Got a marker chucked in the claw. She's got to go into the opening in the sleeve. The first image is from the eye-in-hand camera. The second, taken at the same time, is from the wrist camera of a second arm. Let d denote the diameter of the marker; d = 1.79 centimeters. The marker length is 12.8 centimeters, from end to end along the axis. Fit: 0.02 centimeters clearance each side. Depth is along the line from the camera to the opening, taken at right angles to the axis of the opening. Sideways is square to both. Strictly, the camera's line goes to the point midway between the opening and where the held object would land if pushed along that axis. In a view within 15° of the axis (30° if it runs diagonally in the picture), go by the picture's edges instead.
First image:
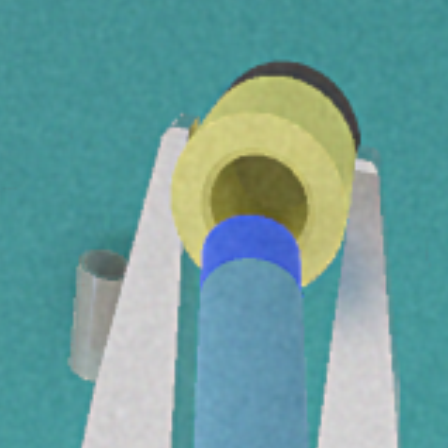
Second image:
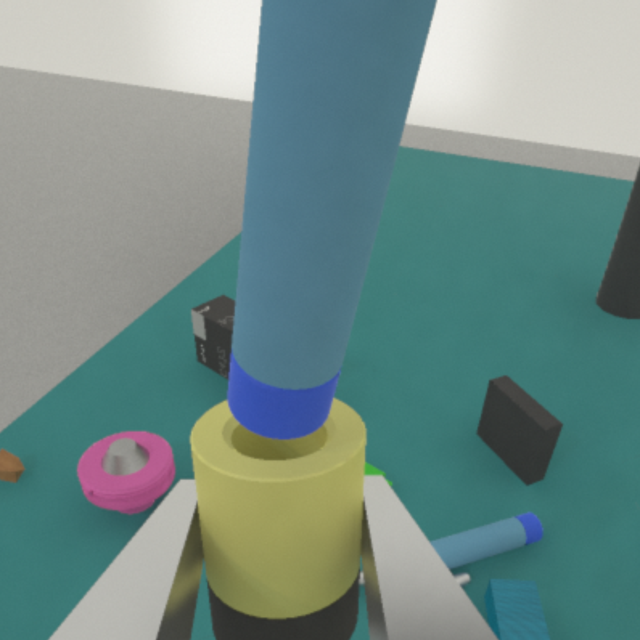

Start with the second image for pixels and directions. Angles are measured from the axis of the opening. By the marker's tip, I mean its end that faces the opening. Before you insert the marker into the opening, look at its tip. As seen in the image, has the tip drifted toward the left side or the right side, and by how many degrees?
The left side, 8.0 degrees
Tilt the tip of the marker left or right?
Right
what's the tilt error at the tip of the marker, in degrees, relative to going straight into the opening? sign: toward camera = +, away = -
-18.0°
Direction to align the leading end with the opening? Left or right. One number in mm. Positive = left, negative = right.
0.1
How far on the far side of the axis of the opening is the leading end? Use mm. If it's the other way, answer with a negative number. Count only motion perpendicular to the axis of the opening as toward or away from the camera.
-5.7
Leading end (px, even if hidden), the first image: [251, 254]
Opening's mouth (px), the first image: [258, 208]
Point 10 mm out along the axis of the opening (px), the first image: [250, 225]
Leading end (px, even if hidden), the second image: [279, 403]
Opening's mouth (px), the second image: [279, 428]
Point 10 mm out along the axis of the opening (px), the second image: [278, 381]
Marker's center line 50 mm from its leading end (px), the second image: [328, 118]
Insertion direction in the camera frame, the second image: [-0.03, 0.89, 0.46]
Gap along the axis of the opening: 8.6 mm
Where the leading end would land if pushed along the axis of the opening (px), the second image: [280, 444]
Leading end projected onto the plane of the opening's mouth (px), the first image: [257, 239]
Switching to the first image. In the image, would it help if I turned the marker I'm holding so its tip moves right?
Yes
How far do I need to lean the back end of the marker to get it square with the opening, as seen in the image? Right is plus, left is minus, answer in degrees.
-13.9°
